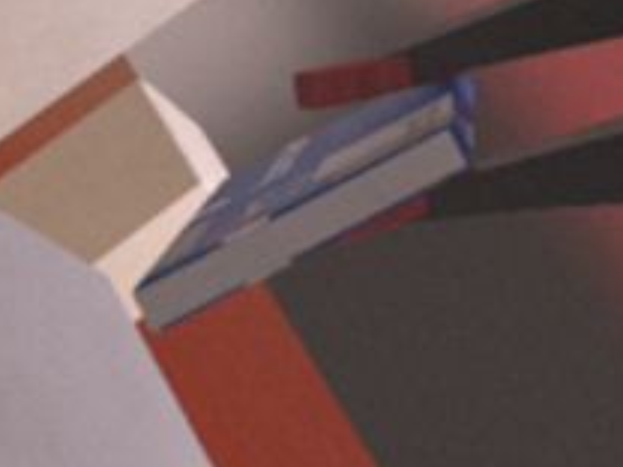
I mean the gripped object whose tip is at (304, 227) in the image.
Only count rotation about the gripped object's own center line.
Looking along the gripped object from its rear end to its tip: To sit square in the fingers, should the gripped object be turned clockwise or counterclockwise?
counterclockwise

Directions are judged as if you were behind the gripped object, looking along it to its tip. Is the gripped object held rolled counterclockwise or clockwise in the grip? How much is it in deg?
clockwise, 19 degrees

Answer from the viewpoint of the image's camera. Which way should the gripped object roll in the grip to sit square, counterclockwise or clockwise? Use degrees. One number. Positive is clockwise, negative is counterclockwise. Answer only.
19
